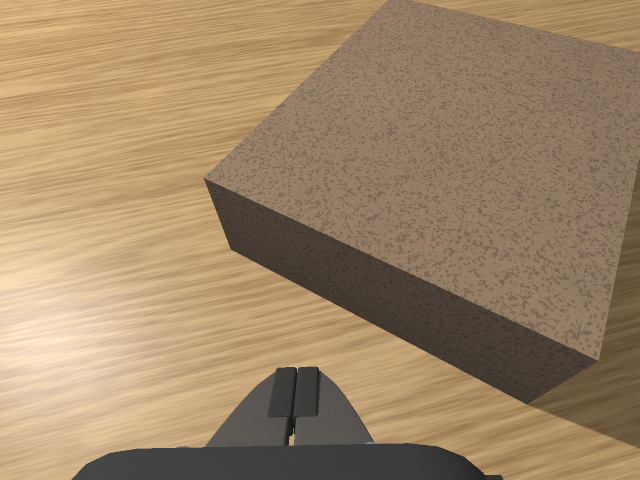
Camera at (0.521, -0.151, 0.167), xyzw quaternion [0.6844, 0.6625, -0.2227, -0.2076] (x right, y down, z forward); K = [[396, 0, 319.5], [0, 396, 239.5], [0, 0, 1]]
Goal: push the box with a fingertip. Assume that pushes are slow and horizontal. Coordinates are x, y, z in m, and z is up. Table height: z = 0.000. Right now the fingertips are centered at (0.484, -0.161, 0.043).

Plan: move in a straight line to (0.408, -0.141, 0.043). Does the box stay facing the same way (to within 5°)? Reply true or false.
false

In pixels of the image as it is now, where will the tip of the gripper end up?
(346, 190)
